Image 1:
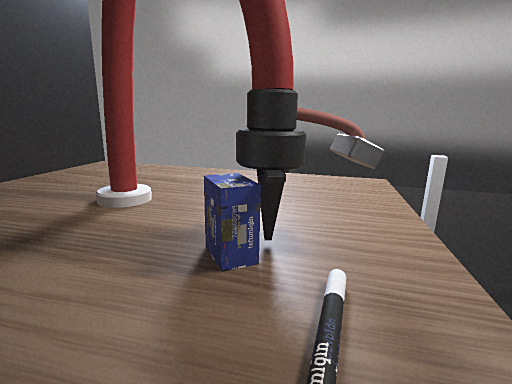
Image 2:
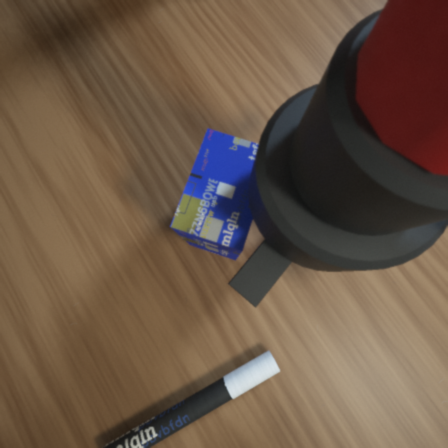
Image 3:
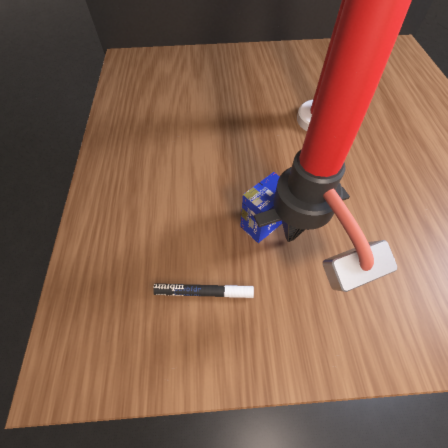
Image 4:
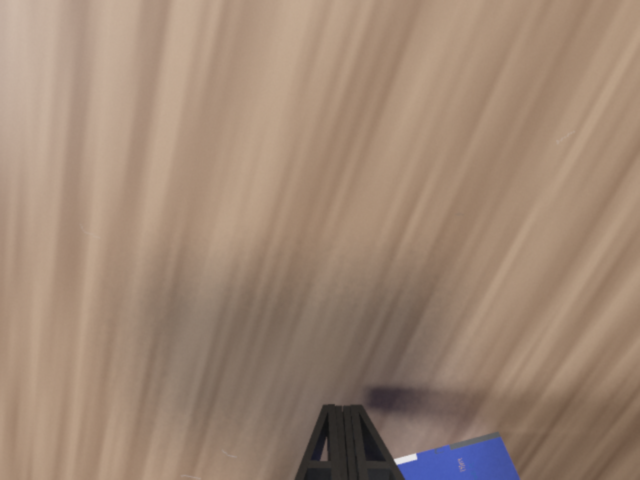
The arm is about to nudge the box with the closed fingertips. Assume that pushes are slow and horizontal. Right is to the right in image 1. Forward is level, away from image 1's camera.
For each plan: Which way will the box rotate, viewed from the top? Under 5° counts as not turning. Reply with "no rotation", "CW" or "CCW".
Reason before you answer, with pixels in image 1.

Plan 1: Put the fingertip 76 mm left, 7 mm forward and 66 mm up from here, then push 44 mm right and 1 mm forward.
Center of mass: (230, 218)
Path: (205, 183) to (242, 183)
Looking along the push, its line passes 36 mm left of the center of mass.
Pushing on the left turns it clockwise.
Answer: CW
